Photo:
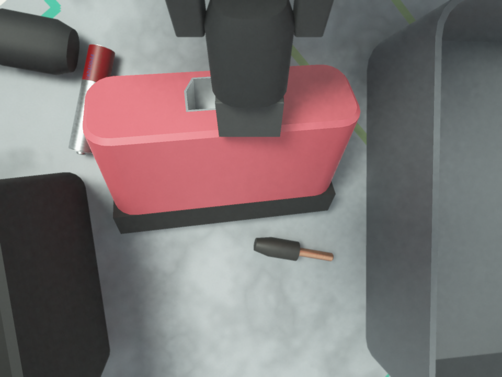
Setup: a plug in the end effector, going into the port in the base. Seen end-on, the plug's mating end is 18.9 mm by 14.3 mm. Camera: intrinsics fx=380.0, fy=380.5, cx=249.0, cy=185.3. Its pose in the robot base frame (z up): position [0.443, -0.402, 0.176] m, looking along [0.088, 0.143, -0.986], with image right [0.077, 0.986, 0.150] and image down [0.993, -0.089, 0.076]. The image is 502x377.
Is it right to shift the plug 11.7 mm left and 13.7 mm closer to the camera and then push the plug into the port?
No. That move goes the wrong way. Swing the plug's rear end 4° right and 5° farther from the camera, pivoting on its leading end. Twist it 9° counterclockwise, as seen from its rear end. Shift the plug 11.7 mm left and 13.7 mm farther from the camera. Then push it straight in.
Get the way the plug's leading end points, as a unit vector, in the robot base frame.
[0.55, 0.08, -0.83]
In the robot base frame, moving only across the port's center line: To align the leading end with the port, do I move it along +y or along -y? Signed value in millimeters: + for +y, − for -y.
-9.5
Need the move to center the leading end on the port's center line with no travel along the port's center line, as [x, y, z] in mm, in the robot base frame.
[-12.1, -9.5, -9.4]
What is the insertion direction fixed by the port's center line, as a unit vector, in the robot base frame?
[0.61, 0.01, -0.79]
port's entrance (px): [214, 92]
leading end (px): [249, 118]
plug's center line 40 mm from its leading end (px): [249, 7]
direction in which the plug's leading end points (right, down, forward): [0.00, 0.47, 0.88]
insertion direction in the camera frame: [-0.07, 0.55, 0.83]
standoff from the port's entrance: 2.5 mm
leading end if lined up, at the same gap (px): [214, 87]
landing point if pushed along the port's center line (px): [249, 124]
